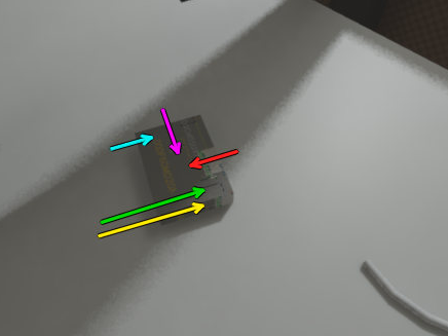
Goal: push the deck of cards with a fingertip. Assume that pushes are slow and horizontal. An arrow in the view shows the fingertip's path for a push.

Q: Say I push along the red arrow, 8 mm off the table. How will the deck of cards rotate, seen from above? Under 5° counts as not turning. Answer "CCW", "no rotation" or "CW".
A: no rotation
